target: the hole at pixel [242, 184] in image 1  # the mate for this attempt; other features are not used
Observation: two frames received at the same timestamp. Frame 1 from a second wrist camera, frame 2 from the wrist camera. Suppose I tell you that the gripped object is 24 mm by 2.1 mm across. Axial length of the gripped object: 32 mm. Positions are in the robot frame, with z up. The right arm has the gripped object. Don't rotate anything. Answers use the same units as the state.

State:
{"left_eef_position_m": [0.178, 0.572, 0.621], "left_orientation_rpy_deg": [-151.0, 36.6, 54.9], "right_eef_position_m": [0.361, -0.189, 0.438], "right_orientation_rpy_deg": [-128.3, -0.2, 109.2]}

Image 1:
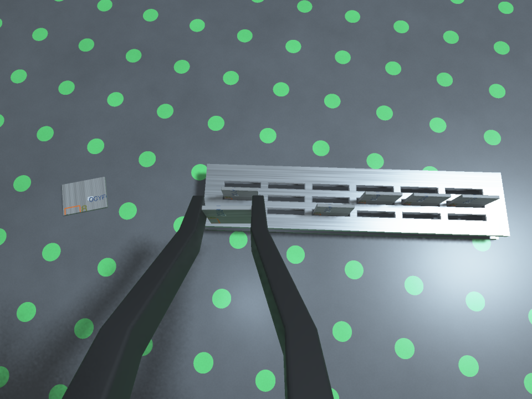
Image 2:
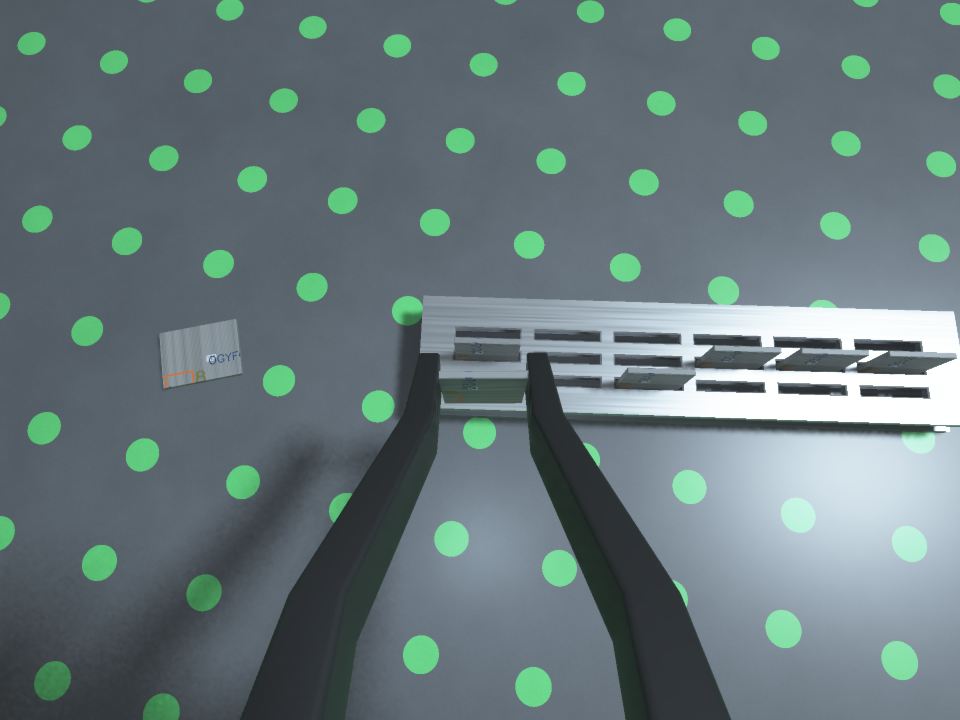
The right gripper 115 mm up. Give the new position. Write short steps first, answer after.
Now at [0.361, -0.189, 0.438]
Move by [0.000, 0.000, 0.115]
x: 0.361 + 0.000 = 0.361
y: -0.189 + 0.000 = -0.189
z: 0.438 + 0.115 = 0.553
So: [0.361, -0.189, 0.553]
